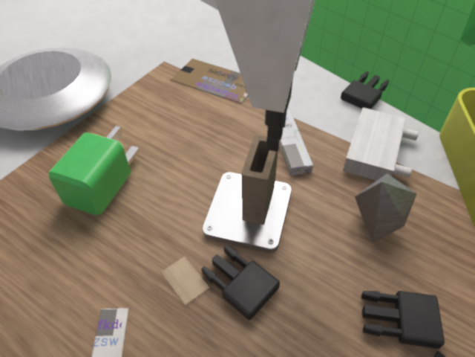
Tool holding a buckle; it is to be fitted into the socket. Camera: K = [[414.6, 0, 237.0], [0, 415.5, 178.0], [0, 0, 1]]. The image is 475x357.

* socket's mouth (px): [260, 156]
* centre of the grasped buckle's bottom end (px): [276, 136]
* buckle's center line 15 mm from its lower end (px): [277, 118]
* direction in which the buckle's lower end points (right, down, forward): [0.01, 0.64, 0.76]
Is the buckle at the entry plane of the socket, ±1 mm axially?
no
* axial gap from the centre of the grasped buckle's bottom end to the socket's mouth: 0.0194 m
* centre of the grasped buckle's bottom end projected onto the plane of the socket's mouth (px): [274, 158]
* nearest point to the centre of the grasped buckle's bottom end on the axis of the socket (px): [261, 134]
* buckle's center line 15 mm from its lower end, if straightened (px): [277, 118]
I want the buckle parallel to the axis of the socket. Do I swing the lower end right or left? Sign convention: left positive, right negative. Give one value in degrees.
0
